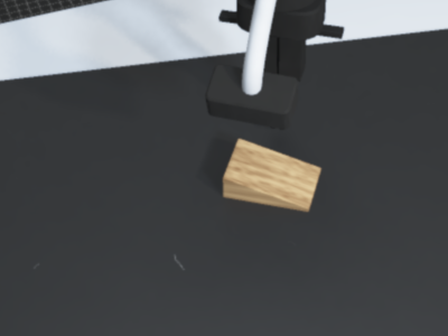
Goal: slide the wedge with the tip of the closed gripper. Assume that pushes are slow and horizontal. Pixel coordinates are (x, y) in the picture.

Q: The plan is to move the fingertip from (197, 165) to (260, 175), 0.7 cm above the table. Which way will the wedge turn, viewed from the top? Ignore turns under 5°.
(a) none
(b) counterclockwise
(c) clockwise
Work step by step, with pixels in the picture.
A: In the picture, it goes mostly right.
The center of mass is at (262, 175).
The push's line passes through the center of mass.
Pushing right, through the center of mass, slides it with almost no turn.
Answer: a
